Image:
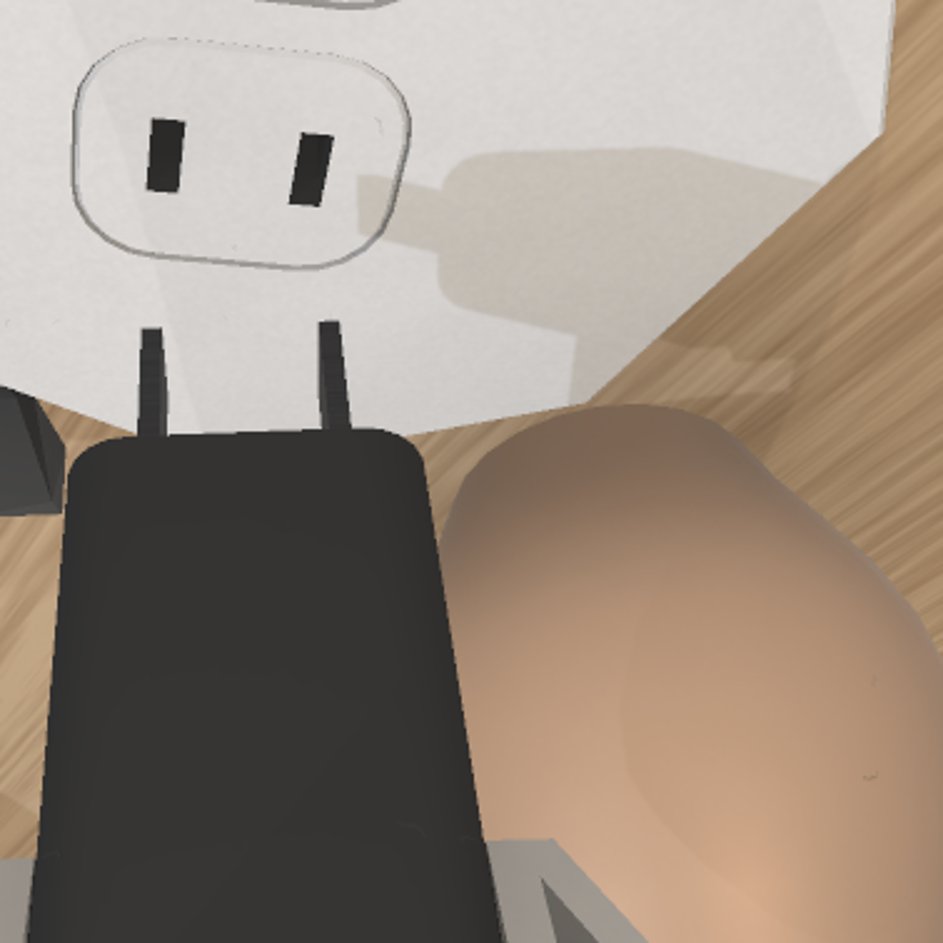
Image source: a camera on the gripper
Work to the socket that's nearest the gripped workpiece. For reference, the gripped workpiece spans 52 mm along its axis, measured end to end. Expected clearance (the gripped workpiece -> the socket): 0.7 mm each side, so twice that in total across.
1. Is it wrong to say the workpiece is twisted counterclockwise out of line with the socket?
No
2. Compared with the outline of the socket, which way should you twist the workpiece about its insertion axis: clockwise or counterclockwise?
Twist it clockwise.
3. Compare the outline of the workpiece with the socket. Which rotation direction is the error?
Counterclockwise
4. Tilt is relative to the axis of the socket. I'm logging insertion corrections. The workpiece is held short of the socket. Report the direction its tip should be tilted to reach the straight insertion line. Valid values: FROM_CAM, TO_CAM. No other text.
TO_CAM
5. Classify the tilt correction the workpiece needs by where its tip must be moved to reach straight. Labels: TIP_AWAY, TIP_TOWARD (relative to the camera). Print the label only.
TIP_TOWARD
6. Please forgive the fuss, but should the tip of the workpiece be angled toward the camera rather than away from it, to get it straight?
Yes
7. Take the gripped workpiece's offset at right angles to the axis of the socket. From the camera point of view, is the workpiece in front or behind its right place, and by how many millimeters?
In front, 3.5 mm
